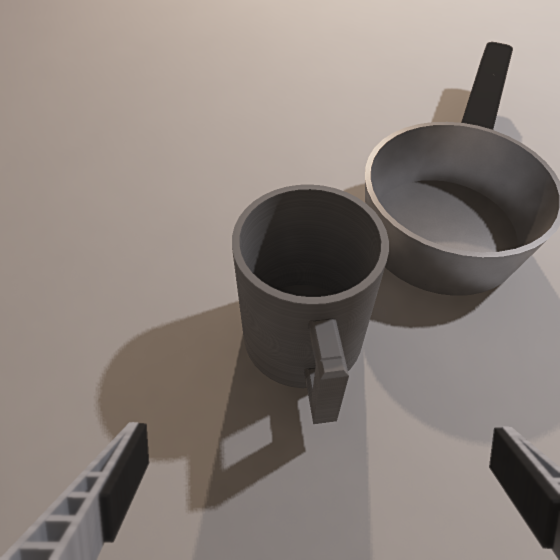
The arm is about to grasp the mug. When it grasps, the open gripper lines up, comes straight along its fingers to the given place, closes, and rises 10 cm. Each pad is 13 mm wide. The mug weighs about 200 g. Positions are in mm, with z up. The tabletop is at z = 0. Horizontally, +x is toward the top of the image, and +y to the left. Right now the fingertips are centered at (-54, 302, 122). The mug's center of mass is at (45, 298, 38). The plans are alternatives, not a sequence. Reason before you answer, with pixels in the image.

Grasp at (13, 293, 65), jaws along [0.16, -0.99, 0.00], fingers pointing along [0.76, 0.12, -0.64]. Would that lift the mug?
Open fingertips: (219, 348) and (422, 319)
Their height above the table: 65 mm
Way in: clear.
The fingers overlap it by 23 mm from their tips.
Width at the pads: 12 mm
Once gripped, the pads press on it head-on.
Weight: about 200 g
Center of mass: (307, 307)
The pads can hold that.
Answer: Yes

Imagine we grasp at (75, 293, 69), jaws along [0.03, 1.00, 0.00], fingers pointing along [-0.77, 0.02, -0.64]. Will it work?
Open fingertips: (227, 224) and (406, 228)
Their height above the table: 69 mm
Way in: clear.
The fingers overlap it by 21 mm from their tips.
They meet a corner or a slope.
That's too steep for friction to hold.
Answer: No

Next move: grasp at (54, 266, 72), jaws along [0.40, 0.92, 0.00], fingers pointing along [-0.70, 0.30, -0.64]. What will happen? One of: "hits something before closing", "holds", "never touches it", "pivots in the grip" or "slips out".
Open fingertips: (286, 225) and (470, 284)
Their height above the table: 72 mm
Way in: a finger hits the mug at (296, 185).
Answer: hits something before closing

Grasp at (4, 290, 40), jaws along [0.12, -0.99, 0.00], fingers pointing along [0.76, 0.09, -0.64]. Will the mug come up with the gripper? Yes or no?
Open fingertips: (230, 387) and (420, 365)
Their height above the table: 40 mm
Way in: clear.
The fingers overlap it by 26 mm from their tips.
Width at the pads: 11 mm
Once gripped, the pads press on it head-on.
Weight: about 200 g
Center of mass: (307, 307)
The pads can hold that.
Answer: Yes

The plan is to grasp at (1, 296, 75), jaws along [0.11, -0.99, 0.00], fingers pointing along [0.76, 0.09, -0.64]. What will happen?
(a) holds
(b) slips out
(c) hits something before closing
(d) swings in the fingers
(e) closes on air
Open fingertips: (208, 359) and (428, 337)
Their height above the table: 75 mm
Way in: clear.
The fingers overlap it by 8 mm from their tips.
Width at the pads: 11 mm
Once gripped, the pads press on it head-on.
Weight: about 200 g
Center of mass: (307, 307)
The pads can hold that.
Answer: a
